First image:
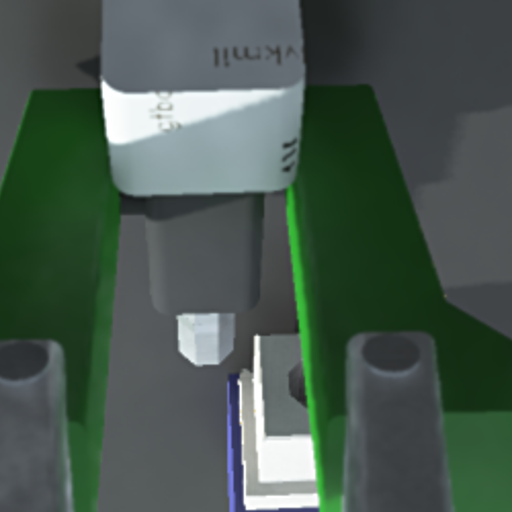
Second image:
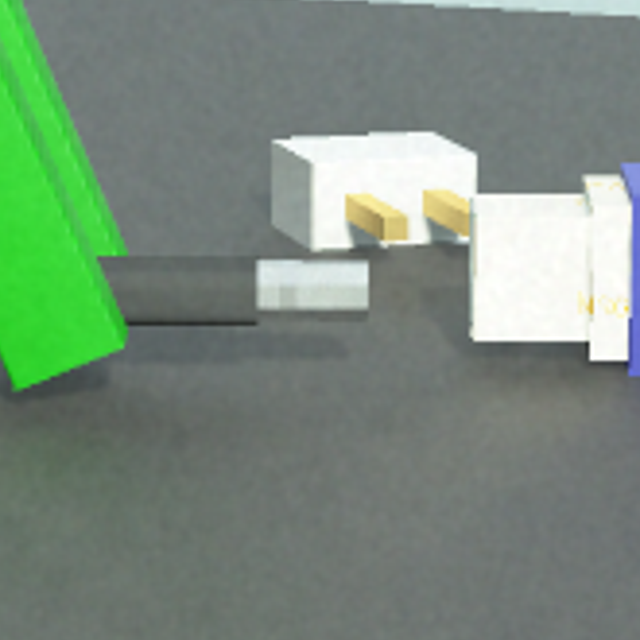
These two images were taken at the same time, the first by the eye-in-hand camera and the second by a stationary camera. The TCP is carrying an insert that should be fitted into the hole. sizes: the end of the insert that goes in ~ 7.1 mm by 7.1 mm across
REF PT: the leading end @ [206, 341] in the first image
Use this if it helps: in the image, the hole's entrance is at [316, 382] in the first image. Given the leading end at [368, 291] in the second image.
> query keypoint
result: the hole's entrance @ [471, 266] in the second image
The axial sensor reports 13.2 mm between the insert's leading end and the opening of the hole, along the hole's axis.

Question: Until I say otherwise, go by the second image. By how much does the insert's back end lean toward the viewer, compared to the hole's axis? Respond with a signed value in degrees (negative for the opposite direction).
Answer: 0
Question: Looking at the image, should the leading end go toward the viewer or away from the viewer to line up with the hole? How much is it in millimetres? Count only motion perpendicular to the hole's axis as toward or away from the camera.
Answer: 14.8 mm away
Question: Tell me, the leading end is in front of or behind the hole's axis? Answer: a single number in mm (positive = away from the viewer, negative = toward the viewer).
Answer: -14.8
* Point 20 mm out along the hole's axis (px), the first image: [325, 312]
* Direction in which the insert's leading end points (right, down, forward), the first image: [-0.02, 0.63, 0.78]
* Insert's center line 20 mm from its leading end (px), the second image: [209, 290]
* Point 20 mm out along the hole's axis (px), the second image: [315, 265]
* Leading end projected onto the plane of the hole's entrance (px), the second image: [474, 291]
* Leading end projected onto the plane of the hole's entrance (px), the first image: [206, 386]
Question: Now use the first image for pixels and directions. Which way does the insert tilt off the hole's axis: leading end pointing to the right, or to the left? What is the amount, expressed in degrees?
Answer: 0°
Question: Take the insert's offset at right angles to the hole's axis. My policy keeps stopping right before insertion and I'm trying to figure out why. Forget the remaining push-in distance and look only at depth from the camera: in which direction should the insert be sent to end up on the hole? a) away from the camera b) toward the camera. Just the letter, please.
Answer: a
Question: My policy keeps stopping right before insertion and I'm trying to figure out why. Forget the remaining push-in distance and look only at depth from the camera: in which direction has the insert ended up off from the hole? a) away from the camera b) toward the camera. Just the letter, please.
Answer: b
